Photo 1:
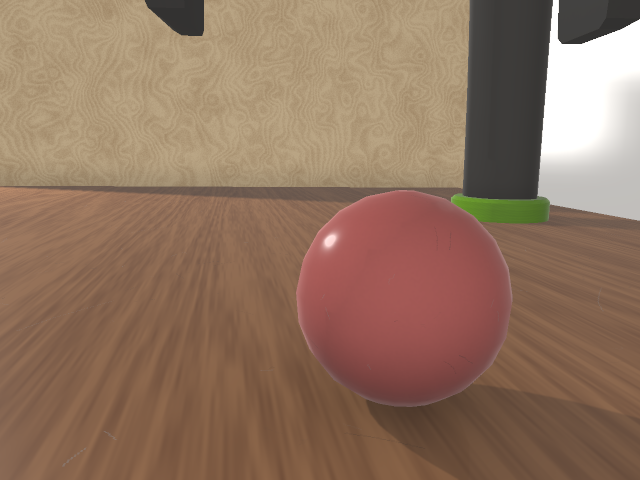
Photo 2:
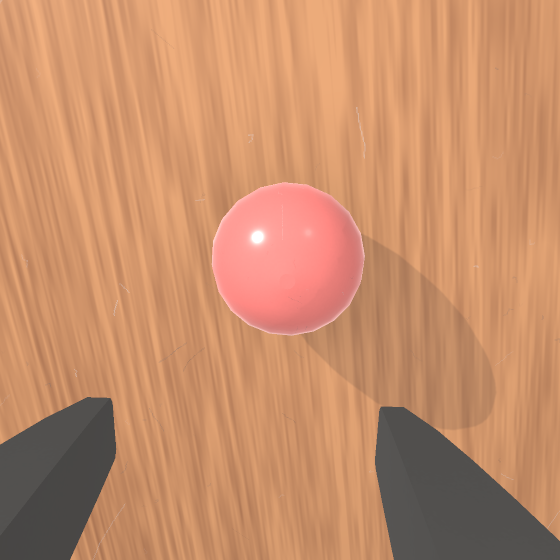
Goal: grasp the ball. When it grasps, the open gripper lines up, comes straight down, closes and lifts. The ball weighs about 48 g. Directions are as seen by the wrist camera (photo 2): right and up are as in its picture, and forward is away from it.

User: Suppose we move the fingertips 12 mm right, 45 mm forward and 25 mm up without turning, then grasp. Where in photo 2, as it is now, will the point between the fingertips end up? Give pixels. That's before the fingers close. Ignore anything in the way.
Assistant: (287, 323)

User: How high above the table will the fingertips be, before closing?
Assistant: 34 mm

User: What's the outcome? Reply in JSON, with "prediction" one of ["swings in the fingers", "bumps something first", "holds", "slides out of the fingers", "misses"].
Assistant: {"prediction": "slides out of the fingers"}

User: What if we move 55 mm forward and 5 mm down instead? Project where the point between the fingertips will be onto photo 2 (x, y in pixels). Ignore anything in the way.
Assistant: (255, 400)
